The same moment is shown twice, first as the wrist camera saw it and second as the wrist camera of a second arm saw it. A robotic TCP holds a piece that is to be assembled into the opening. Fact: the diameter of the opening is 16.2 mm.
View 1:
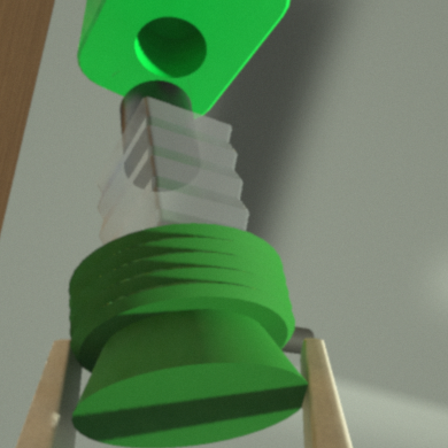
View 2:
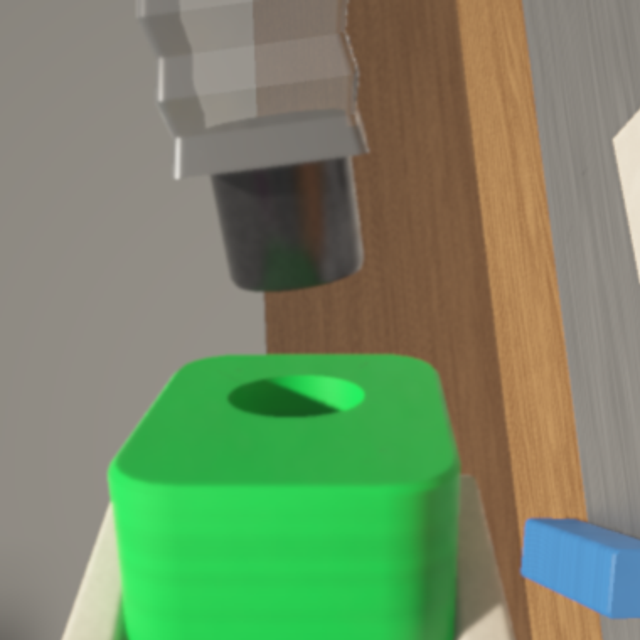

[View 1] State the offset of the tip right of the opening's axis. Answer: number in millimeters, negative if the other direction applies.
-2.4
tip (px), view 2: x=297, y=272
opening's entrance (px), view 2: x=296, y=395
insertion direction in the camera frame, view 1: [0.02, -0.88, 0.47]
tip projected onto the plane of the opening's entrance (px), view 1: x=159, y=66
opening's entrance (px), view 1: x=171, y=49
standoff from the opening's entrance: 13.4 mm
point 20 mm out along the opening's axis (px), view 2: x=290, y=222
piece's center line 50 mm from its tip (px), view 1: x=179, y=303
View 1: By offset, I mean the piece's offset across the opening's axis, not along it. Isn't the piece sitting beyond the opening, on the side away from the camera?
Yes
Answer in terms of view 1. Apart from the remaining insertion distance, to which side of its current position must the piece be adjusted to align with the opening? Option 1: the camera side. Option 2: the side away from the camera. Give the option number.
1
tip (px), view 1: x=155, y=108
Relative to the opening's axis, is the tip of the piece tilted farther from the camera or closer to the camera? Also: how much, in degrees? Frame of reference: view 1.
farther, 1°
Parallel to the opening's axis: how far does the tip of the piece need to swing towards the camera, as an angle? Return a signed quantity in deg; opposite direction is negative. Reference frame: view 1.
1
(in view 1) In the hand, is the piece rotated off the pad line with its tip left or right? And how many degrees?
left, 8°
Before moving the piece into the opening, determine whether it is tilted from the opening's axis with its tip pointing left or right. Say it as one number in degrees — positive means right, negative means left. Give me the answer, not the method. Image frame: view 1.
-8
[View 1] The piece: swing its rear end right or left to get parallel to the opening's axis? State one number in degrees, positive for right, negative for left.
-8
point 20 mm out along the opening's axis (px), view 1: x=166, y=113
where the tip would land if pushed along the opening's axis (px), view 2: x=301, y=381
